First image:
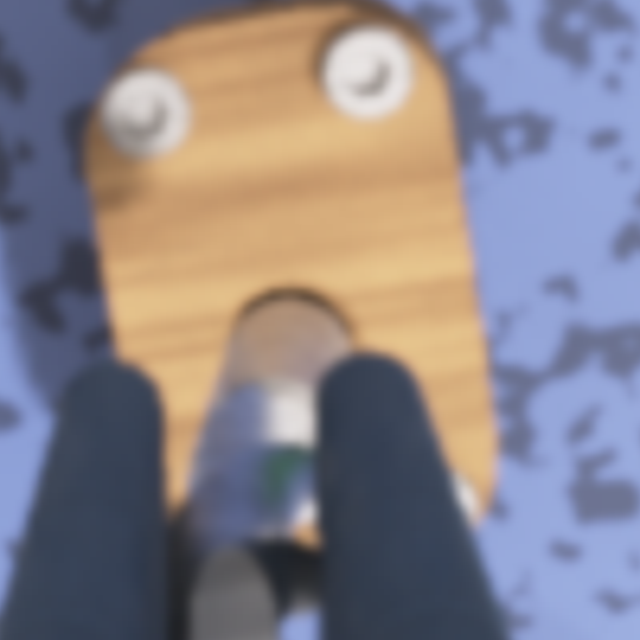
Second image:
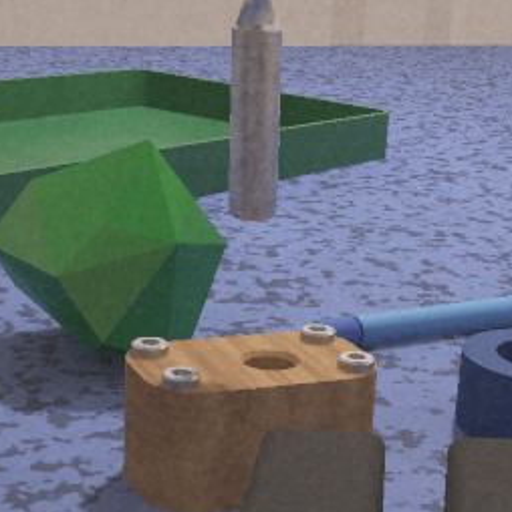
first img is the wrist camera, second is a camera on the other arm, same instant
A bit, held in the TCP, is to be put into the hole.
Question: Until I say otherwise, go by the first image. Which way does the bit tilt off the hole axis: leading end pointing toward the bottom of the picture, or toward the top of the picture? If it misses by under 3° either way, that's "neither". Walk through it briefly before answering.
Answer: Leading end at (288, 358)
50 mm back along its center line: (258, 517)
If it were straight, that would be at (237, 534)
The difference has a component of 18.3 px toward the top of the picture
At about 18.68 px/mm, that's 18.3 / 18.68 = 1.0 mm
Its tail end leans asin(1.0 / 50) = 1° that way, so its leading end points toward the bottom of the picture
Answer: neither

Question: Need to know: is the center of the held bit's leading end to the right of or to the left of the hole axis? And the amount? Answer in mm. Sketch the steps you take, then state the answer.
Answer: Leading end at (288, 358), hole at (287, 349)
Gap along the axis ≈ 27.0 mm
Pushed straight in, it lands at (306, 294)
Its miss has a component of 16.3 px right
Scale that way ≈ 12.88 px/mm
Offset = 16.3 / 12.88 = 1.3 mm
Answer: right, 1.3 mm

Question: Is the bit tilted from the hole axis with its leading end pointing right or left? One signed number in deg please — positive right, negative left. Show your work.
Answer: Leading end at (288, 358)
50 mm back along its center line: (258, 517)
If it were straight, that would be at (237, 534)
The difference has a component of 20.0 px right
At about 19.37 px/mm, that's 20.0 / 19.37 = 1.0 mm
Its tail end leans asin(1.0 / 50) = 1° that way, so its leading end points left
Answer: -1

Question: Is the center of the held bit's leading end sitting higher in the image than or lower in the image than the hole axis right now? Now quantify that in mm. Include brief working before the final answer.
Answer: Leading end at (288, 358), hole at (287, 349)
Gap along the axis ≈ 27.0 mm
Pushed straight in, it lands at (306, 294)
Its miss has a component of 54.8 px toward the top of the picture
Scale that way ≈ 12.66 px/mm
Offset = 54.8 / 12.66 = 4.3 mm
Answer: higher, 4.3 mm
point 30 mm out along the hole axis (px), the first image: (264, 428)
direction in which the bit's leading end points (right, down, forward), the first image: [0.17, -0.26, 0.95]
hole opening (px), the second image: (269, 359)
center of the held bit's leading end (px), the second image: (252, 216)
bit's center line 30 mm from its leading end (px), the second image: (256, 44)
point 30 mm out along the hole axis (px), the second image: (278, 201)
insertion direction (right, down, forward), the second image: [-0.08, 0.94, 0.34]
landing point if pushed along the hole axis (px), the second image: (245, 358)
